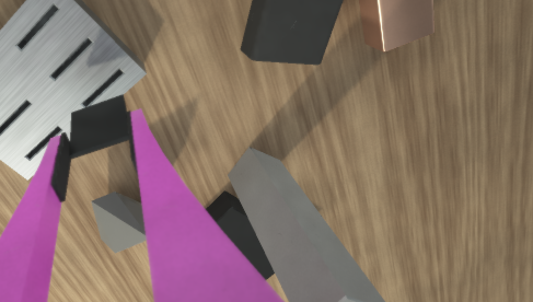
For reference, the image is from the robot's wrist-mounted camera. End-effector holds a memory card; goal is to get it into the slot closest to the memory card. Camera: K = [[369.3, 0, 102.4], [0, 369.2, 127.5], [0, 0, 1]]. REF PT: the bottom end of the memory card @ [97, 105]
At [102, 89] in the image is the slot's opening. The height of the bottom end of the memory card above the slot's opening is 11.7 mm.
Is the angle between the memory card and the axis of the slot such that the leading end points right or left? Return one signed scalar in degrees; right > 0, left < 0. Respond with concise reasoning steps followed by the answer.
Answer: Leading end at [97, 105]
30 mm back along its center line: [100, 144]
If it were straight, that would be at [95, 139]
The difference has a component of 5.5 px right
At about 2.75 px/mm, that's 5.5 / 2.75 = 2.0 mm
Its rear end leans asin(2.0 / 30) = 4° that way, so its leading end points left
Answer: -4

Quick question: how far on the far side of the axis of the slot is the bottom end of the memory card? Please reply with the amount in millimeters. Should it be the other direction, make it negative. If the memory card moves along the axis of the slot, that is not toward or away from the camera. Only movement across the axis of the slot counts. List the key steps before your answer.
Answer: Leading end at [97, 105], slot at [102, 89]
Gap along the axis ≈ 11.7 mm
Pushed straight in, it lands at [98, 94]
Its miss has a component of 5.6 px farther from the camera
Scale that way ≈ 2.01 px/mm
Offset = 5.6 / 2.01 = 2.8 mm
Answer: 2.8

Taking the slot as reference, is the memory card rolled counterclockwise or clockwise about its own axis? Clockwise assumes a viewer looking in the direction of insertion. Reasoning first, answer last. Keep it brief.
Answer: Across its leading end, its midline runs from [72, 114] to [123, 95]
Matched to the slot, that would run from [78, 122] to [117, 87]
So it's rolled about 24° clockwise
Answer: Clockwise

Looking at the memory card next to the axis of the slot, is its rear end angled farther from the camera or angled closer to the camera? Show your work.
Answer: If it were straight, the memory card would be seen about 25° from end-on
It's seen about 28° from end-on
Its rear end leans 28 - 25 = 3° farther from the camera, so its leading end points closer to the camera
Answer: Farther
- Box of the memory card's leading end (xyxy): [71, 93, 124, 116]
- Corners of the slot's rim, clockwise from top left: [82, 104], [119, 69], [123, 73], [85, 107]
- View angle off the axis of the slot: 22°
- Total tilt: 5°
